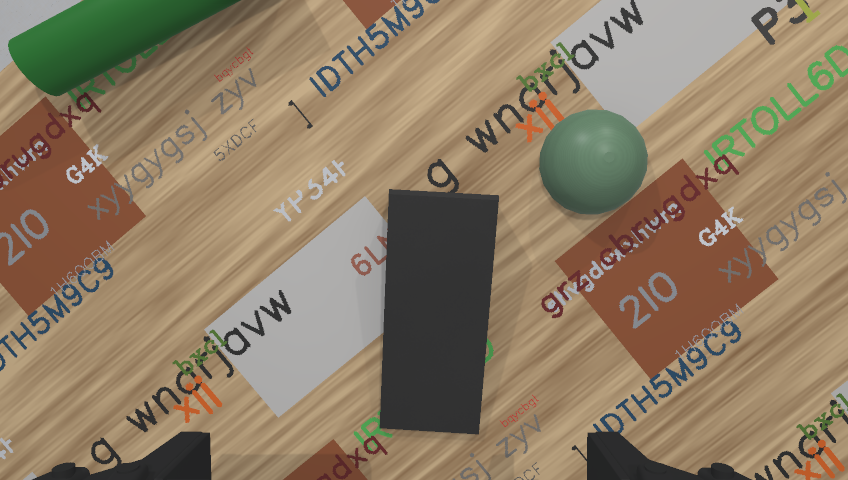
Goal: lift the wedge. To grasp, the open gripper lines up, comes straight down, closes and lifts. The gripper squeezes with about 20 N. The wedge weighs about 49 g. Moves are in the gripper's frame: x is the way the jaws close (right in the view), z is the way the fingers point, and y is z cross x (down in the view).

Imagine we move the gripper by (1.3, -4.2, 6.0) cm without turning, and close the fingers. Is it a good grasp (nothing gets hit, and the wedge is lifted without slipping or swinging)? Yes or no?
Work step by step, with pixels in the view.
Open fingertips: (306, 288) and (574, 286)
Their height above the table: 2.5 cm
Way in: clear.
Between the pads: nothing. They close 0.9 cm short of it.
Answer: No

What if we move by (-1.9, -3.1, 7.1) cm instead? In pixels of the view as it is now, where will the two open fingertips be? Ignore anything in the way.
(238, 310) and (490, 309)

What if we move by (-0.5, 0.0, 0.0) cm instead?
(193, 464) and (567, 465)

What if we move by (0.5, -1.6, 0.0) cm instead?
(226, 408) and (603, 408)
